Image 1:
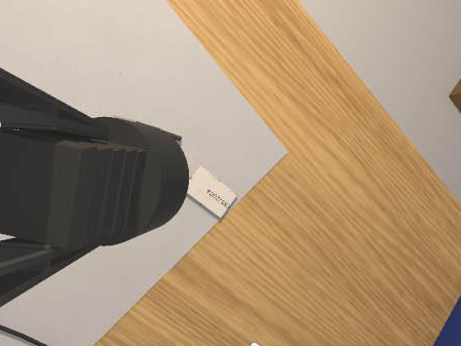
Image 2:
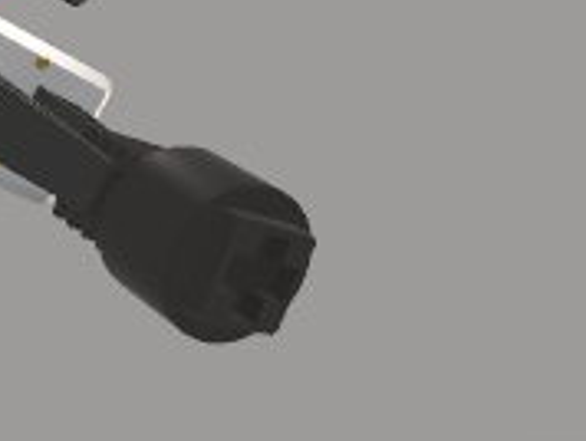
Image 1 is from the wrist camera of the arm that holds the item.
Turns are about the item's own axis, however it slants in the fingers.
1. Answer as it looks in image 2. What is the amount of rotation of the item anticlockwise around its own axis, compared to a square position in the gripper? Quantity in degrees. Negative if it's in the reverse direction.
8

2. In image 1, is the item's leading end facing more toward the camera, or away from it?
away

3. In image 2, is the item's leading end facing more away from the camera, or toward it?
toward
